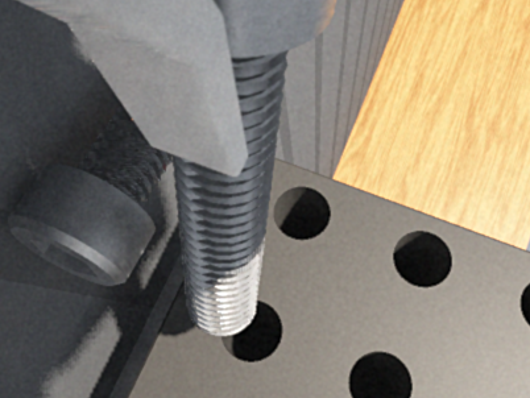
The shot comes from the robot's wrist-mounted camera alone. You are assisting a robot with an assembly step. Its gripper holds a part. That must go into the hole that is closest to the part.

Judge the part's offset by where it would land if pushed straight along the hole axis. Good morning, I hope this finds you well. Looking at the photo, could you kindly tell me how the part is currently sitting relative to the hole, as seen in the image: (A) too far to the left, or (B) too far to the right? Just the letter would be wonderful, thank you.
A

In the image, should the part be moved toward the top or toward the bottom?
Bottom

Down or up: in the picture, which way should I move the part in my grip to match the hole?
down

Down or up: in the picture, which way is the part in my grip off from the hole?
up

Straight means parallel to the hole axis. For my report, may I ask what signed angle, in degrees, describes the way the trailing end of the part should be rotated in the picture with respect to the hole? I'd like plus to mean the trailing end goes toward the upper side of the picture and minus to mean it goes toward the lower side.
-17.6°

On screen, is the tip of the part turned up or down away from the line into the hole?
down

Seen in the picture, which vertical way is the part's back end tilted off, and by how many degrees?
Up, 17.6°

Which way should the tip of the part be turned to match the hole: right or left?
Right
